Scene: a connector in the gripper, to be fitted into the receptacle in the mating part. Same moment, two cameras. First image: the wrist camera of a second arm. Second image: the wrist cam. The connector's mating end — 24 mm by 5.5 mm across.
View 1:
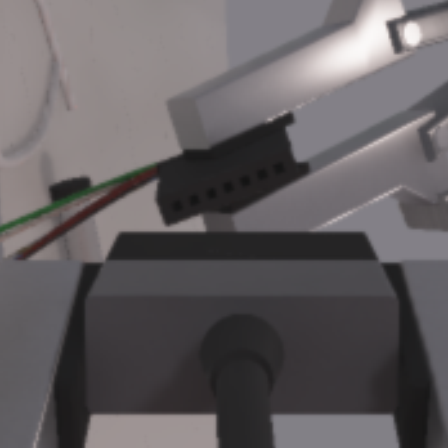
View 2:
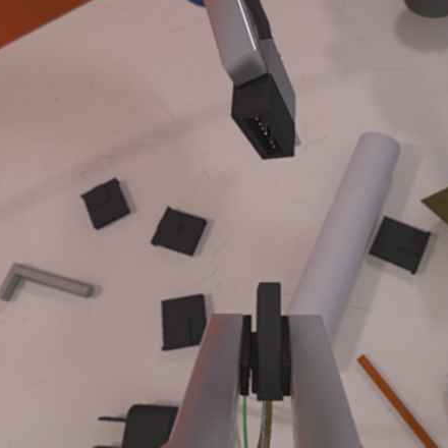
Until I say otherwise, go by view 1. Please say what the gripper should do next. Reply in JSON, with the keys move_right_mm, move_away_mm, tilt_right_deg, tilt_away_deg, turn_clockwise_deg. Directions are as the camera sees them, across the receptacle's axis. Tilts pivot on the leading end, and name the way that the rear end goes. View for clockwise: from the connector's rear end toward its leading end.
{"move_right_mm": 2.4, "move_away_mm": 1.7, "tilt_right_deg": 3, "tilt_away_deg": 1, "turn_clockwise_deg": -20}
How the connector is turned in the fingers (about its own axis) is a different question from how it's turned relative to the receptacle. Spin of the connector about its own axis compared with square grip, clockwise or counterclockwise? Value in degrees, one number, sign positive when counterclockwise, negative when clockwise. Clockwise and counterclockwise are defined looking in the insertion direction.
-2.8
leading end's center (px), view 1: (228, 187)
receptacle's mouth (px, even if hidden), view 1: (242, 280)
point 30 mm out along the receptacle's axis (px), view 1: (242, 219)
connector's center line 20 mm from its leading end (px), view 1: (224, 161)
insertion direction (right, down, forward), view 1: [0.00, 0.03, -1.00]
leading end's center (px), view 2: (267, 286)
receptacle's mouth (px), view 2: (265, 137)
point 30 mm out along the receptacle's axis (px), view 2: (261, 231)
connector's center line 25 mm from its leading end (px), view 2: (267, 384)
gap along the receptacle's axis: 45.1 mm
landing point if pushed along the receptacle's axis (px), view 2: (273, 140)
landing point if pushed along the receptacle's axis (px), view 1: (222, 265)
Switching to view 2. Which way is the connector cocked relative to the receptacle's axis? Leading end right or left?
left
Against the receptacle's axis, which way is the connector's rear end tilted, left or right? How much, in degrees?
right, 2.2 deg
